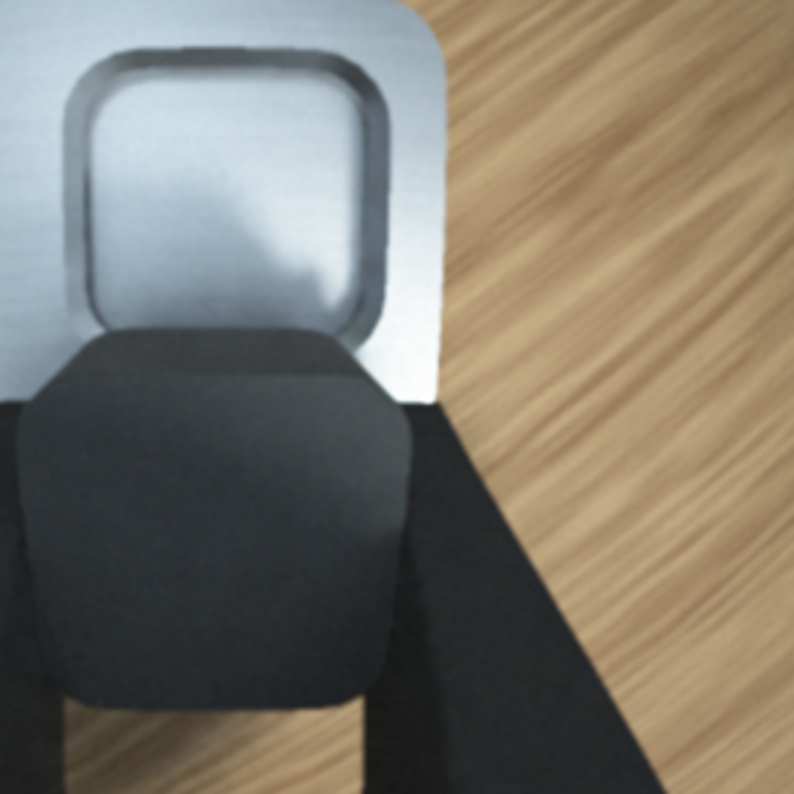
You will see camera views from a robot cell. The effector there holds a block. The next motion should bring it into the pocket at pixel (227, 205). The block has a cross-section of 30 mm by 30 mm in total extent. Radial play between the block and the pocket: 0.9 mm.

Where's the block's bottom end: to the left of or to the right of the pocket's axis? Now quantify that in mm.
Left, 1.4 mm
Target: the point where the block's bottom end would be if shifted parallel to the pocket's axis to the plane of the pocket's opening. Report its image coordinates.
(213, 448)
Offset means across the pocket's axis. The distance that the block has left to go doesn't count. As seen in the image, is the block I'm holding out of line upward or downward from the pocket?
downward
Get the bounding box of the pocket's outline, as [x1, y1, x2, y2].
[79, 68, 373, 350]
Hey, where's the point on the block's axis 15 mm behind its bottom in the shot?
(213, 522)
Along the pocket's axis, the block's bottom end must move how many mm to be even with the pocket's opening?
Hard to tell from nearly end-on: probably 0 to 8 mm. A look from the side would help.
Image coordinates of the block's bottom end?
(213, 467)
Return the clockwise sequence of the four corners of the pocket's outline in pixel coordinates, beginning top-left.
(79, 68), (373, 70), (367, 350), (84, 350)
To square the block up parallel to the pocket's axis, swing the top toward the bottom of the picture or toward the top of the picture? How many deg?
0°
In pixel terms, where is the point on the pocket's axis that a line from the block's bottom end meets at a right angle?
(228, 204)
